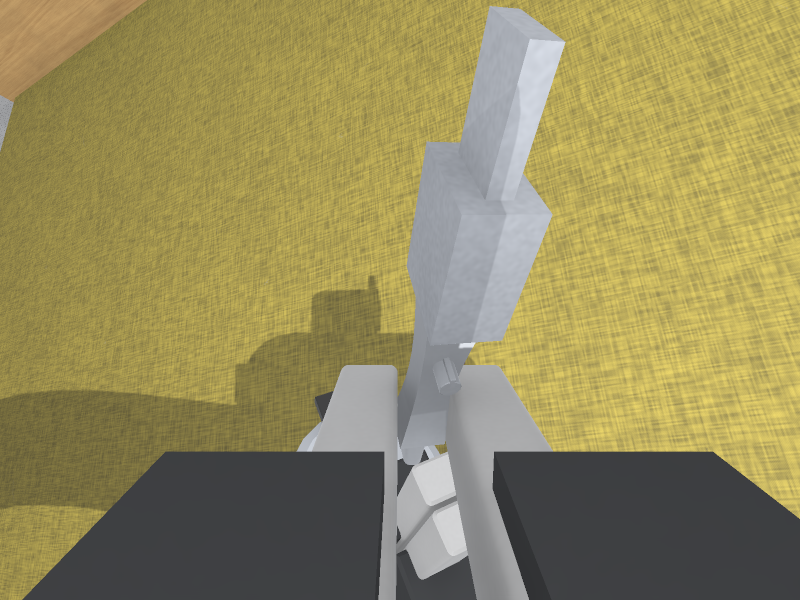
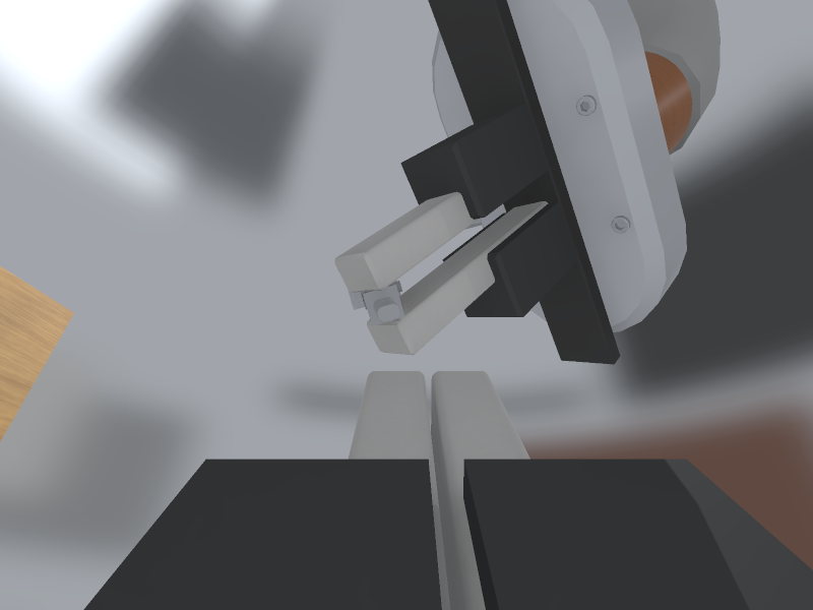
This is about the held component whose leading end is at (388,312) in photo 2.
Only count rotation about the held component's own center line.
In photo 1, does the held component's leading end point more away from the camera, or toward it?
Away
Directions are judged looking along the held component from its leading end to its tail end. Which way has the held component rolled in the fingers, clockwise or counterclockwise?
Clockwise
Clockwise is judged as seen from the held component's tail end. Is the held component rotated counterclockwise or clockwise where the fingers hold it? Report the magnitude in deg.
Counterclockwise, 10°
